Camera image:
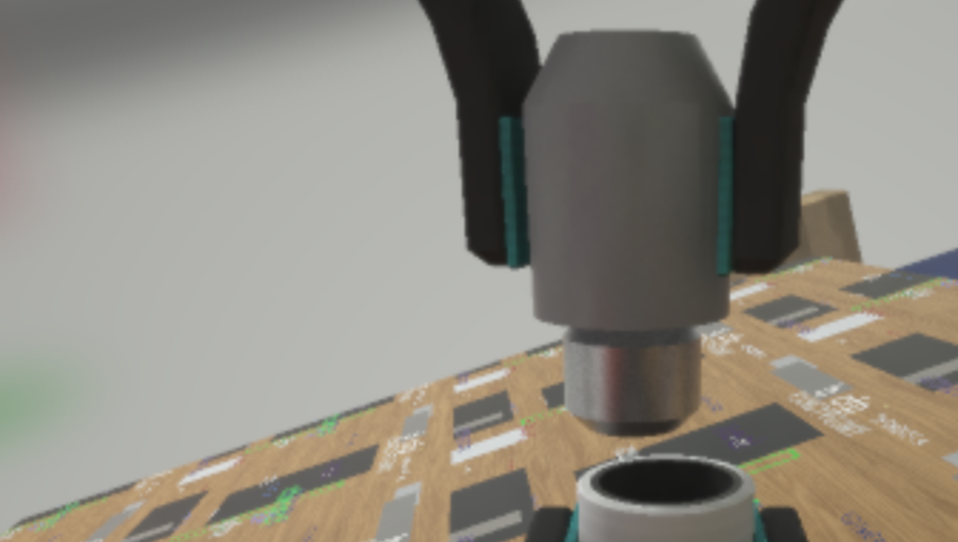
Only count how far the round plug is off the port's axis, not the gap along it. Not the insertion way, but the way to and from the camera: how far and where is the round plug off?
2.5 mm too far from the camera
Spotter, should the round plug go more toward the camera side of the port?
Yes
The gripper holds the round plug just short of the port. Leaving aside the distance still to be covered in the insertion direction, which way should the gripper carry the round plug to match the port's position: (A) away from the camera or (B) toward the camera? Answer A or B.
B
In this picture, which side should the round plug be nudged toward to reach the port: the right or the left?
It should be nudged toward the right.
